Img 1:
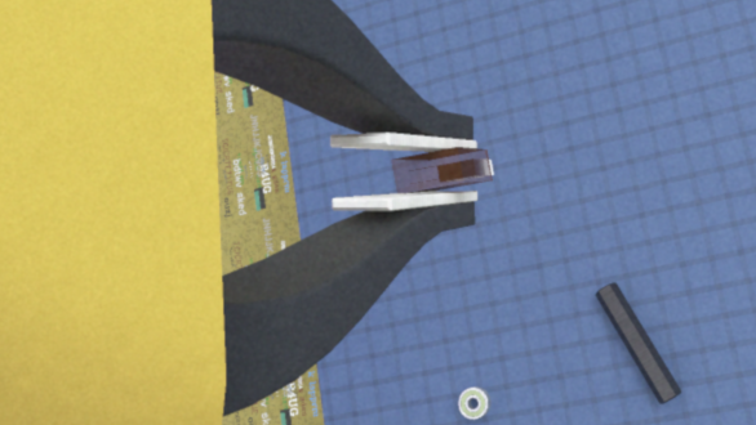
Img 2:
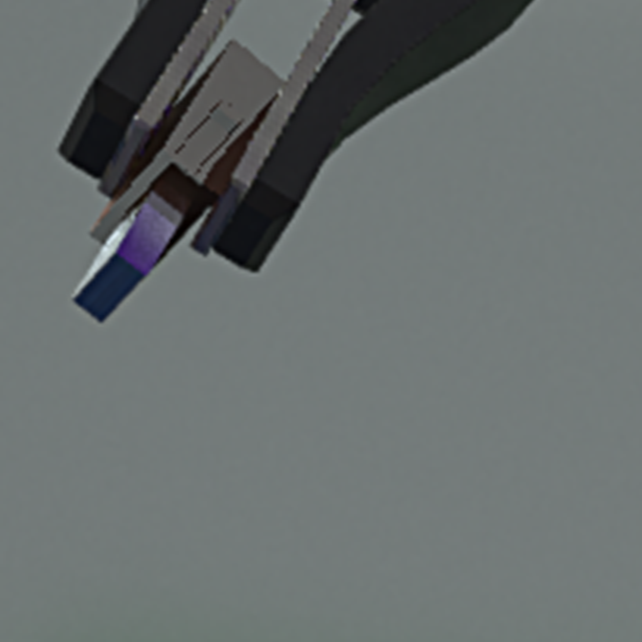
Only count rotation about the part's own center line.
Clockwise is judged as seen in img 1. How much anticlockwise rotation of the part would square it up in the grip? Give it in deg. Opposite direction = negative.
-9

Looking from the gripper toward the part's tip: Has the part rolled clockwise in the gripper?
No

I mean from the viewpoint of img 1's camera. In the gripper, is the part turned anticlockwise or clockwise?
Anticlockwise

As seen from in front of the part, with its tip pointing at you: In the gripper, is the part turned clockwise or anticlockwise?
Clockwise
